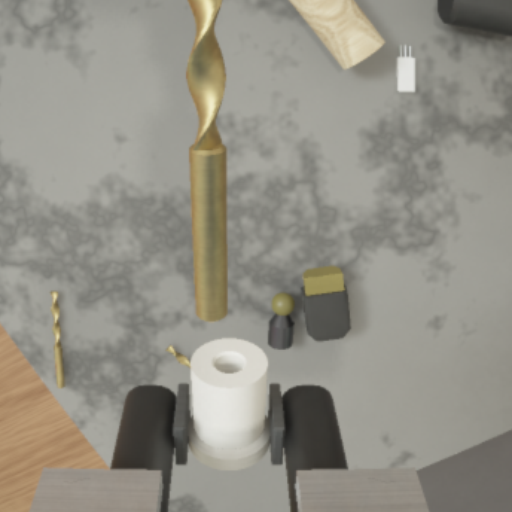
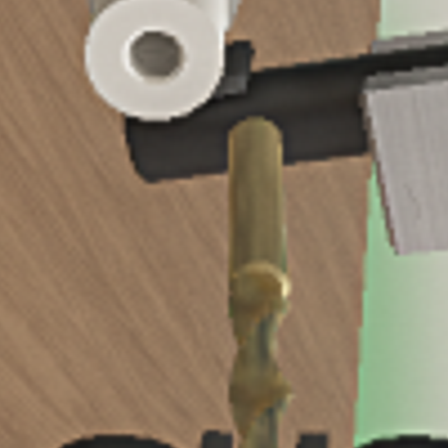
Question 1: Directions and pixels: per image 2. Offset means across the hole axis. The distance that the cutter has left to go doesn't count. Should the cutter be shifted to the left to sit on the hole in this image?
Yes
